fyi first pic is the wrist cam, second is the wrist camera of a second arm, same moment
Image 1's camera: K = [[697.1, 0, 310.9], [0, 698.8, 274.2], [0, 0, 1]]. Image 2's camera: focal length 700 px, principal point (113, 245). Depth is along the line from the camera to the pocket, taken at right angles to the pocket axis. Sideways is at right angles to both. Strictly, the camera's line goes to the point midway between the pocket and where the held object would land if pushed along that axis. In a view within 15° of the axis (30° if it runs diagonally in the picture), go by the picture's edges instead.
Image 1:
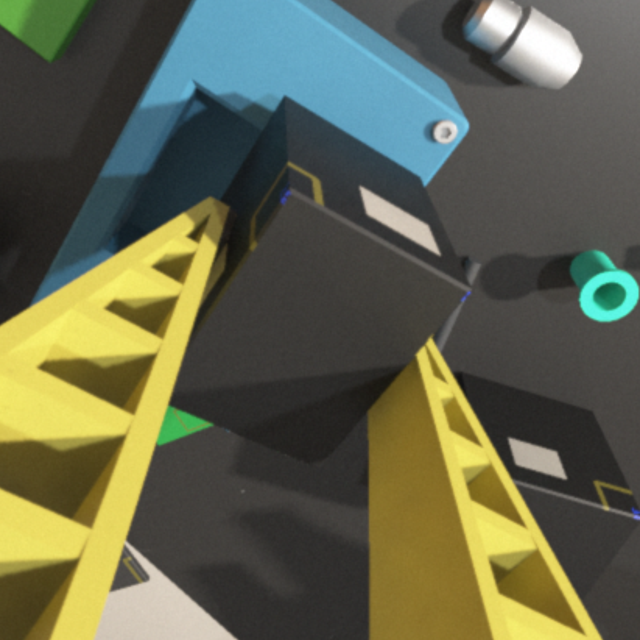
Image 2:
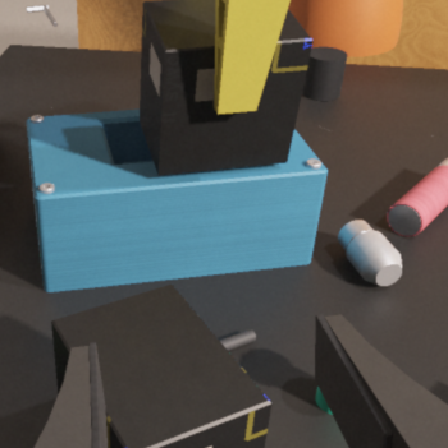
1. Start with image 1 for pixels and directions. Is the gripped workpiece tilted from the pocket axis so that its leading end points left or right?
left
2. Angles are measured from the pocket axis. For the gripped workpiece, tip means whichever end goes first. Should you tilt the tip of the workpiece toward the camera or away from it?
away
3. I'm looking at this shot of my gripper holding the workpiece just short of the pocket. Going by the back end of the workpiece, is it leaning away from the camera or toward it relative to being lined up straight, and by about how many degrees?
Away from the camera, 2°
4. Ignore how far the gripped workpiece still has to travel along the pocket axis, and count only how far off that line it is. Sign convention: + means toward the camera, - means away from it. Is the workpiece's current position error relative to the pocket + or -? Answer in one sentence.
The error is +.
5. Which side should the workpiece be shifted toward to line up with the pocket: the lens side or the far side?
the far side
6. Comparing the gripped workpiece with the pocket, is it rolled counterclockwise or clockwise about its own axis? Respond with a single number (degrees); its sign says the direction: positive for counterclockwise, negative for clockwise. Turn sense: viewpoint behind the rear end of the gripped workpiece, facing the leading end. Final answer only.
1
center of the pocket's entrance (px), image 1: (211, 215)
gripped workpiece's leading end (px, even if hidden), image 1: (297, 220)
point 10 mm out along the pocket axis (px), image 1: (204, 229)
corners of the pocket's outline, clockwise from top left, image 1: (193, 88), (329, 176), (226, 324), (102, 251)
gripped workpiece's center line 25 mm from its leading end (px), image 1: (300, 266)
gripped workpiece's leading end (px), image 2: (210, 141)
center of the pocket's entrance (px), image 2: (168, 135)
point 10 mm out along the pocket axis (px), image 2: (168, 116)
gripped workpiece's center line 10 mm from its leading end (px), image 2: (212, 123)
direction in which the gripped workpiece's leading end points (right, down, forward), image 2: [0.00, 0.72, 0.69]
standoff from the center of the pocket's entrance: 6 mm
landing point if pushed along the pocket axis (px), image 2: (209, 153)
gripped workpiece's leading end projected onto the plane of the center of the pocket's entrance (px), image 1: (298, 213)
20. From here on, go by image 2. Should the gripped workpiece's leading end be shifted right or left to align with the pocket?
left
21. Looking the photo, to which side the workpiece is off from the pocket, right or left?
Right
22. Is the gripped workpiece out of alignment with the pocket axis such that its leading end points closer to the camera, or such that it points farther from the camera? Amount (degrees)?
7° farther
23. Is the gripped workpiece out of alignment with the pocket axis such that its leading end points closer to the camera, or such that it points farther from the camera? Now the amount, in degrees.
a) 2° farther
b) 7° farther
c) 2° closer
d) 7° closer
b
